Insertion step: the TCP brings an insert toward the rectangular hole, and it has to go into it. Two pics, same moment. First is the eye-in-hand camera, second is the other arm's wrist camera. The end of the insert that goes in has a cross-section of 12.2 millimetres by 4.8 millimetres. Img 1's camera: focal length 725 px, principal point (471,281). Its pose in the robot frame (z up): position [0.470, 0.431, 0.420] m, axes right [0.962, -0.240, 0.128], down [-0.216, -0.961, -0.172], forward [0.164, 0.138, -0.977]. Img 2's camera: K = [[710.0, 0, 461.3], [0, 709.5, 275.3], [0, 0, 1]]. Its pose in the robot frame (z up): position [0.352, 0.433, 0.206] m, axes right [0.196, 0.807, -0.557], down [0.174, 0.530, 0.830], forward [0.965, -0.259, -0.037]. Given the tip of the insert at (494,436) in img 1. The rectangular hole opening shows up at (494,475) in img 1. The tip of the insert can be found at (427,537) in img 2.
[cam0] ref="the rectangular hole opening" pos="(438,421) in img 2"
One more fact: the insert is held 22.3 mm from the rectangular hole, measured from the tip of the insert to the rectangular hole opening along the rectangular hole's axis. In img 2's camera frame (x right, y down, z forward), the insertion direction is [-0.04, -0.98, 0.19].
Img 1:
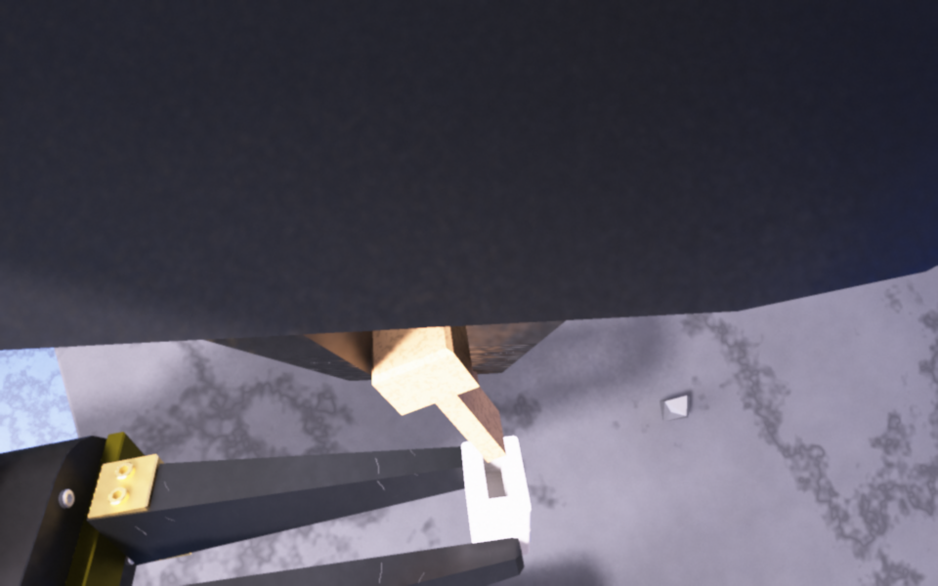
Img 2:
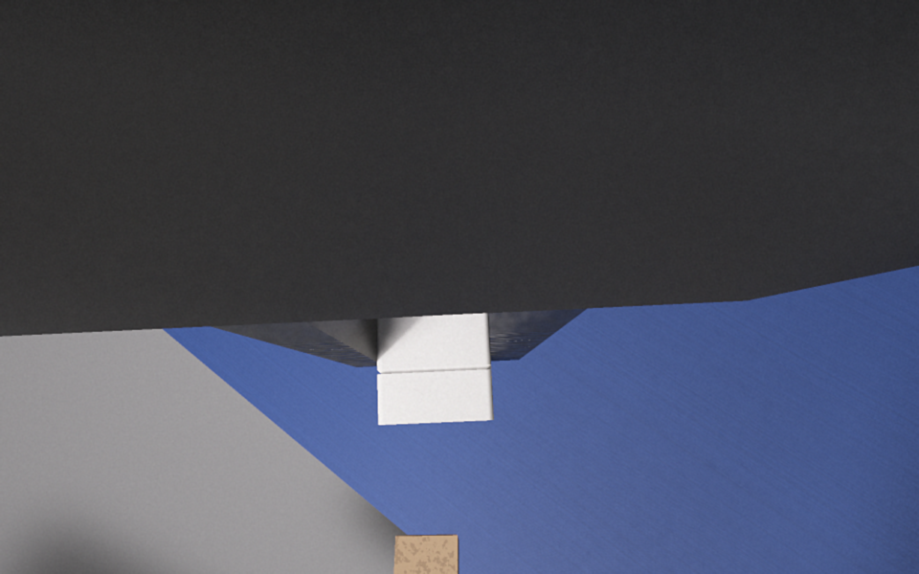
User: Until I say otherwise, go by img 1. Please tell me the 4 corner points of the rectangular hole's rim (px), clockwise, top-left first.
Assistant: (481,456), (501,453), (508,496), (488,499)

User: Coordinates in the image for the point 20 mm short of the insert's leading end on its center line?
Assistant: (458,394)

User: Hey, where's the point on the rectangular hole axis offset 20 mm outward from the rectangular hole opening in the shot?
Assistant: (493,431)

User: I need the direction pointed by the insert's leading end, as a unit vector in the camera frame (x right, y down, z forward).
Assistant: [0.40, 0.61, 0.68]

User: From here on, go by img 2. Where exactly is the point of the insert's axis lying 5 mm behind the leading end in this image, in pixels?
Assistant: (427,563)

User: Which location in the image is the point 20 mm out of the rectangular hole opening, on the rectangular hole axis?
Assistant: (442,524)

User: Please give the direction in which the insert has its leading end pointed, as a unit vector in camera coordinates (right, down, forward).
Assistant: [0.00, -0.84, 0.54]

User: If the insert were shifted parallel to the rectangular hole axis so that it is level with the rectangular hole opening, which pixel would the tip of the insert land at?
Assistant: (424,422)

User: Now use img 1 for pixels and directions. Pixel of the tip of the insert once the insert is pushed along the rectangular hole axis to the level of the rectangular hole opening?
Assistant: (495,486)

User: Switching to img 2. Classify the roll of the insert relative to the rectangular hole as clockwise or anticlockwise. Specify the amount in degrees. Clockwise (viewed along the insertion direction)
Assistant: 0°

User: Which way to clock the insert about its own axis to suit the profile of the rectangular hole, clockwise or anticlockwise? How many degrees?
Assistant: 0°

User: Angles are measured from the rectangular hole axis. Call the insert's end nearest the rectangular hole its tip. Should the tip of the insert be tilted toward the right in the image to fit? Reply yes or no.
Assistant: no

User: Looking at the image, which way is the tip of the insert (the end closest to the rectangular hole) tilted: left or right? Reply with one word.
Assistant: right

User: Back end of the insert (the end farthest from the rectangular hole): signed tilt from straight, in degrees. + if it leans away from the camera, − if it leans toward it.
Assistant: -22°

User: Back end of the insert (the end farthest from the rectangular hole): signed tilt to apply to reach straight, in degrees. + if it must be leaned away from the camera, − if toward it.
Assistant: 22°

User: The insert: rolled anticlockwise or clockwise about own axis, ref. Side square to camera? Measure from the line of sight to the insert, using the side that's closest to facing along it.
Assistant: Anticlockwise

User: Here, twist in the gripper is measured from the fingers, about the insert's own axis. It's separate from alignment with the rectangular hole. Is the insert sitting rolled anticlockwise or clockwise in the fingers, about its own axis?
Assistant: Anticlockwise

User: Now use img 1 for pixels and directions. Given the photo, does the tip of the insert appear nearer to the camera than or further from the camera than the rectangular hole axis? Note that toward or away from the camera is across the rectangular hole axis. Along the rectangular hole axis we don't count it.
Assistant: Nearer

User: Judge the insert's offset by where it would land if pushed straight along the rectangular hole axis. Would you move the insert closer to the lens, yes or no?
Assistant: No

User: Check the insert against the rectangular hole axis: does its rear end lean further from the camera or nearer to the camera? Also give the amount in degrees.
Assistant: Nearer, 4°

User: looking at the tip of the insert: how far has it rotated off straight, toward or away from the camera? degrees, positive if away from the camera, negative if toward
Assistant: +4°
